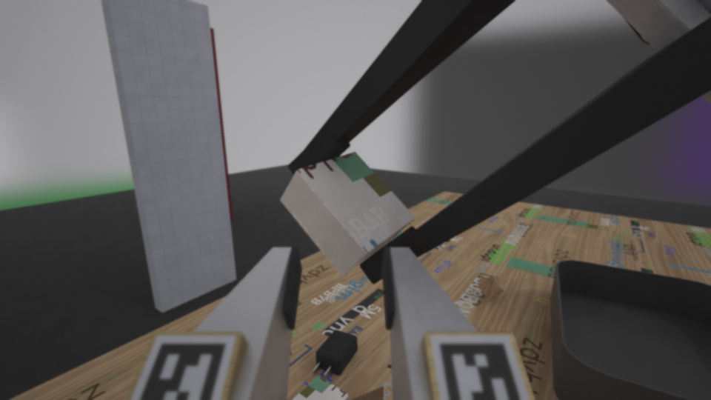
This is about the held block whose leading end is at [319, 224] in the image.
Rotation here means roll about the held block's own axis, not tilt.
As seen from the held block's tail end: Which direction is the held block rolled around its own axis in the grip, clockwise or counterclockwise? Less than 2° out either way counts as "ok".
Clockwise

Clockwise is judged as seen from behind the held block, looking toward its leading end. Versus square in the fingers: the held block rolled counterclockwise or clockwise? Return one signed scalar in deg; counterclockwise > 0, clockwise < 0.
-5.8

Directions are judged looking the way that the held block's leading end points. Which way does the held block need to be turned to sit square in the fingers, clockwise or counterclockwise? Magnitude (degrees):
5.8° counterclockwise
